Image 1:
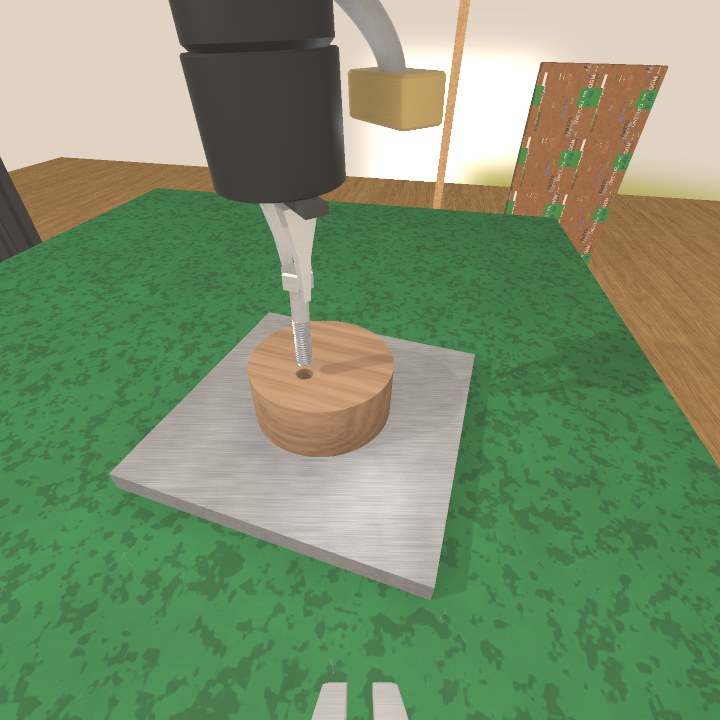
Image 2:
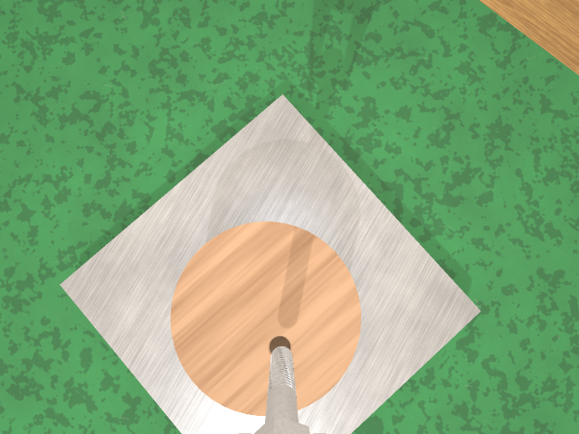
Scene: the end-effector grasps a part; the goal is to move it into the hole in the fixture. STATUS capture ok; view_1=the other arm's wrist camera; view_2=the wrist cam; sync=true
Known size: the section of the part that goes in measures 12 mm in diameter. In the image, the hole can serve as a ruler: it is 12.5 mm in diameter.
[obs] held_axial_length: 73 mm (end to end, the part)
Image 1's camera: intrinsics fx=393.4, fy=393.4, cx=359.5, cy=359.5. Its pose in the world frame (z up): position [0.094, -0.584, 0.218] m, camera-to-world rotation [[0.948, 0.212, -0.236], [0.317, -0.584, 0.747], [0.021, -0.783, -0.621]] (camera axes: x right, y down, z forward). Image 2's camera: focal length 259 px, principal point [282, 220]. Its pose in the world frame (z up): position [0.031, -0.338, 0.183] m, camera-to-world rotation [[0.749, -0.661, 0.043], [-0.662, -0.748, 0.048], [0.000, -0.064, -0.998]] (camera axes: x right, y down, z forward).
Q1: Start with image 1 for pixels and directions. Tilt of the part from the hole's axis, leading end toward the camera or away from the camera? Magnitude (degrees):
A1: 0°

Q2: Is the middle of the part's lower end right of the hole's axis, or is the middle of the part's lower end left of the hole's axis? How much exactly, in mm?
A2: 0 mm

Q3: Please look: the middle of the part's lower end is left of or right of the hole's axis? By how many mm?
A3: 0 mm

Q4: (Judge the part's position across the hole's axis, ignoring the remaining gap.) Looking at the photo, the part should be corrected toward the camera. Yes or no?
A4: No

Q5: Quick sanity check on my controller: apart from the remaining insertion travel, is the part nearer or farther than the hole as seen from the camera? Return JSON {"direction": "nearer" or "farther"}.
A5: {"direction": "nearer"}
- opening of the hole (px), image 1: [305, 373]
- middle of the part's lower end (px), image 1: [304, 361]
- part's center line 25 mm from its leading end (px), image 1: [302, 333]
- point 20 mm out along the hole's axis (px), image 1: [303, 351]
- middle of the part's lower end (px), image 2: [281, 356]
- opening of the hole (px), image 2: [279, 347]
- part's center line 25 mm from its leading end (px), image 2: [281, 382]
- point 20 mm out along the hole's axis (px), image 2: [279, 364]
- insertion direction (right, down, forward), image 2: [0.00, 0.06, 1.00]
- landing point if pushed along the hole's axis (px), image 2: [281, 347]
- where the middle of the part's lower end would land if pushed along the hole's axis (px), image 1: [305, 374]
